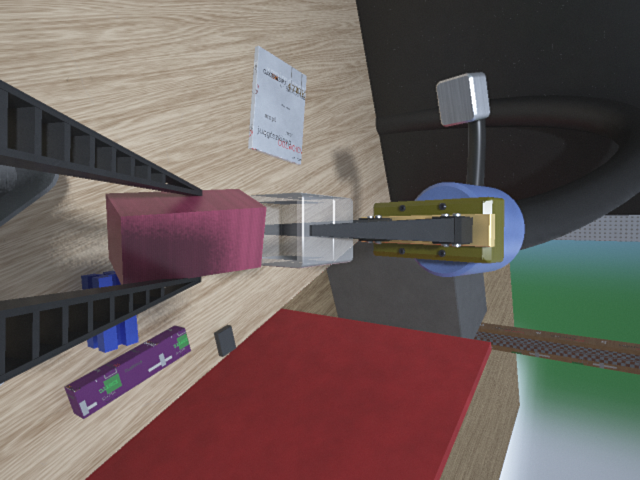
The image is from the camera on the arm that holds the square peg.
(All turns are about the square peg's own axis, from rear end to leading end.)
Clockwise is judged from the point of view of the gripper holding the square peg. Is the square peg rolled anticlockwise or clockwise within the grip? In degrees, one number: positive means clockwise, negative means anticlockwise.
20.9
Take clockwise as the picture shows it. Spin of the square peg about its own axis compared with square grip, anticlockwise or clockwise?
Clockwise
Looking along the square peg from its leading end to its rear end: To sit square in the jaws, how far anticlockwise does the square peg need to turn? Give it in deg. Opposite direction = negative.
-20.9
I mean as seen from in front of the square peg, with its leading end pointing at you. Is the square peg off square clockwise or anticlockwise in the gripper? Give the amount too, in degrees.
Anticlockwise, 20.9°
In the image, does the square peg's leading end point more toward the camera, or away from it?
Away
